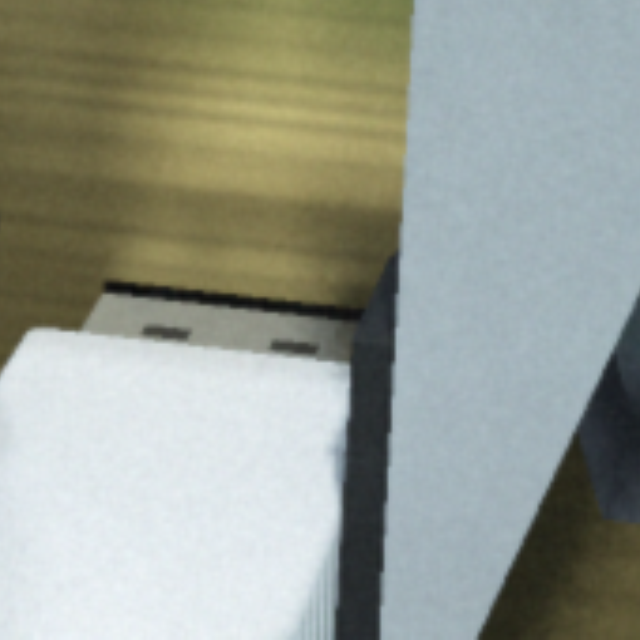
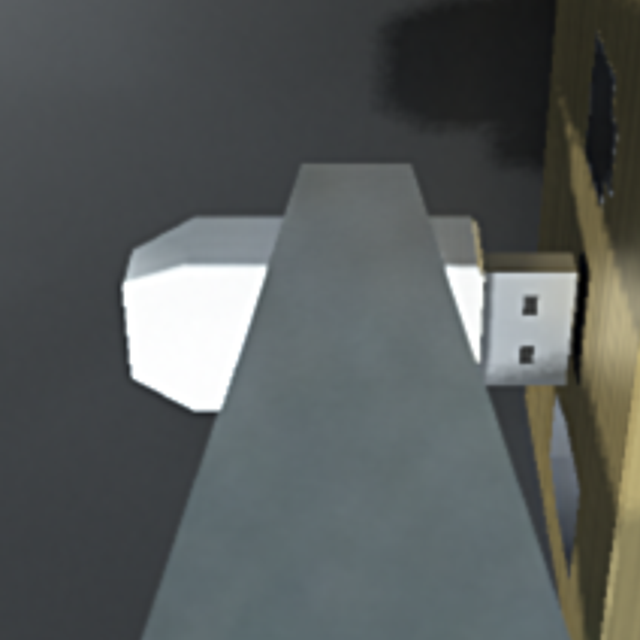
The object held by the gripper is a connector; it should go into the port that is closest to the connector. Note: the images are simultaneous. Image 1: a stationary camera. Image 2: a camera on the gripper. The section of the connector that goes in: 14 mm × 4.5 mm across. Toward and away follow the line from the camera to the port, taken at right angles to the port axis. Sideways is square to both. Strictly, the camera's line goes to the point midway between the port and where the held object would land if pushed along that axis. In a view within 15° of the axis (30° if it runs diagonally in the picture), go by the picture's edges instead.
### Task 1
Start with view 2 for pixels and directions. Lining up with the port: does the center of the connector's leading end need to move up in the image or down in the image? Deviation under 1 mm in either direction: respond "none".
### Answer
none

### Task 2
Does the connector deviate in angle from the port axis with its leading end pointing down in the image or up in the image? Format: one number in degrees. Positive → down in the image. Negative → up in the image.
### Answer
0
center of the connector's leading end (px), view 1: [244, 351]
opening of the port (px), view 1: [248, 343]
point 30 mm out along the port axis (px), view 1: [116, 604]
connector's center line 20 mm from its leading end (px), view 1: [160, 518]
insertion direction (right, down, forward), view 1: [0.17, -0.24, 0.95]
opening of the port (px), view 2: [579, 313]
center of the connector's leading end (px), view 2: [569, 313]
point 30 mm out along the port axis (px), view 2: [271, 313]
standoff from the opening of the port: 1.0 mm
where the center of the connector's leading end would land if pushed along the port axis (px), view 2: [579, 313]
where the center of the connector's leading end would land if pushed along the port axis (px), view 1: [248, 343]
